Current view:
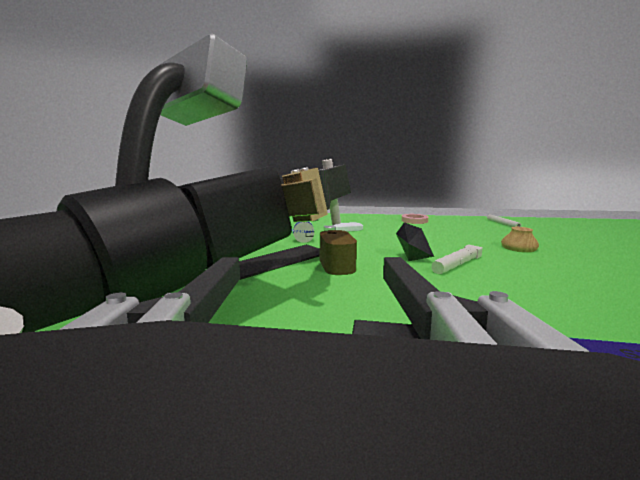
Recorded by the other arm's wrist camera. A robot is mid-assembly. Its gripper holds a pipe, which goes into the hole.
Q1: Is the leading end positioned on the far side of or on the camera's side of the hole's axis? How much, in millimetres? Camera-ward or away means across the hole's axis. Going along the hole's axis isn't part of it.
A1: Can't tell exactly from this view: probably between 3.0 mm to the camera's side and 12.0 mm to the far side. I'd look again from closer, or from another side.
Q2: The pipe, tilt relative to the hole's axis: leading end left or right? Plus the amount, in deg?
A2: right, 9°
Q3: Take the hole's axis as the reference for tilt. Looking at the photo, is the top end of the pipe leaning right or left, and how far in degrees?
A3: Left, 9°
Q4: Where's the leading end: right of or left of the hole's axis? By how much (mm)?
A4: right, 3.8 mm
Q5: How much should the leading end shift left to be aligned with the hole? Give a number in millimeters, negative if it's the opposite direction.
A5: 3.8
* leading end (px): (336, 223)
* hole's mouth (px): (332, 232)
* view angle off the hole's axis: 76°
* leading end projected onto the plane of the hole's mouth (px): (336, 233)
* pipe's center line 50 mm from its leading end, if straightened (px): (337, 165)
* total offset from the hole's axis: 3.8 mm
